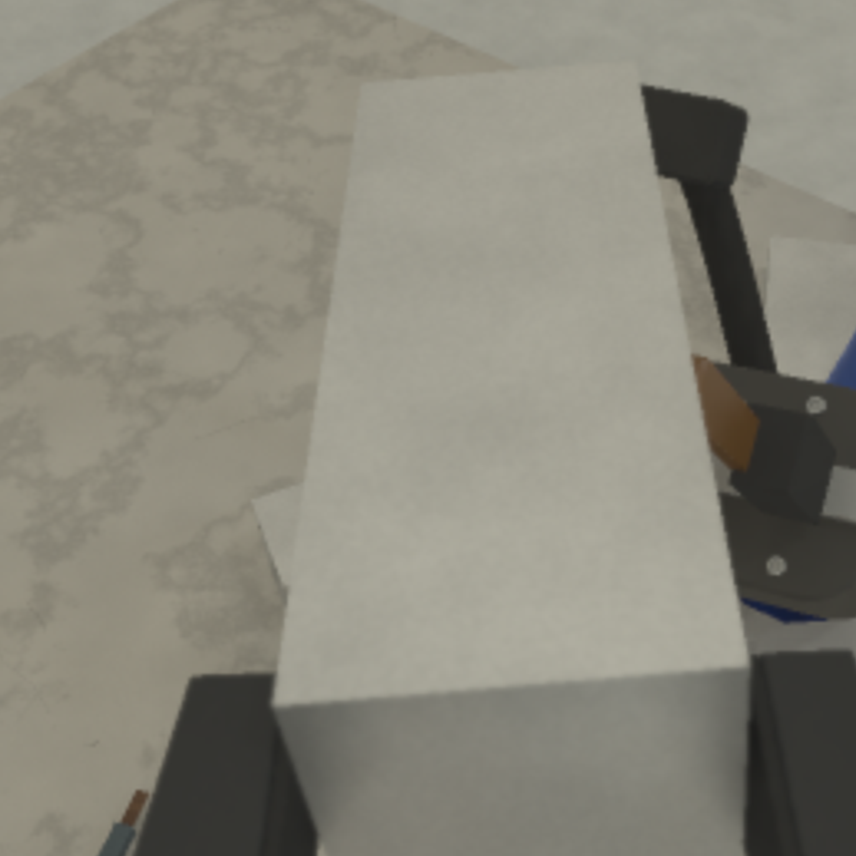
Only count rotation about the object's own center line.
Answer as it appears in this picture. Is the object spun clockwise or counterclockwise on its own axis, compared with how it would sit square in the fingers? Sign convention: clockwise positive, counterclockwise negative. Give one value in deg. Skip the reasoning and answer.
-4
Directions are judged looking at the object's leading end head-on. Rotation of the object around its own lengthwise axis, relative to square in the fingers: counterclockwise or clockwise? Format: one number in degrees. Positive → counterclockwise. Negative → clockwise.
-4
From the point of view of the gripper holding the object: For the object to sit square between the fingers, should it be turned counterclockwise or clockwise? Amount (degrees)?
clockwise, 4°
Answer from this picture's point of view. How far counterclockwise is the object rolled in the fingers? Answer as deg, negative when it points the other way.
+4
